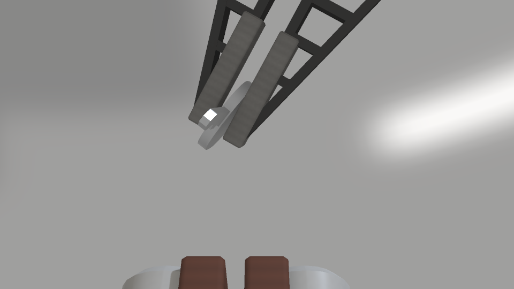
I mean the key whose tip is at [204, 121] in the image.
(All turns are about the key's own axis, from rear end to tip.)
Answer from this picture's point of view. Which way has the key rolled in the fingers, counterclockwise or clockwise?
Clockwise
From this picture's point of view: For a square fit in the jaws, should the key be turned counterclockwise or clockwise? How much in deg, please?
9° counterclockwise
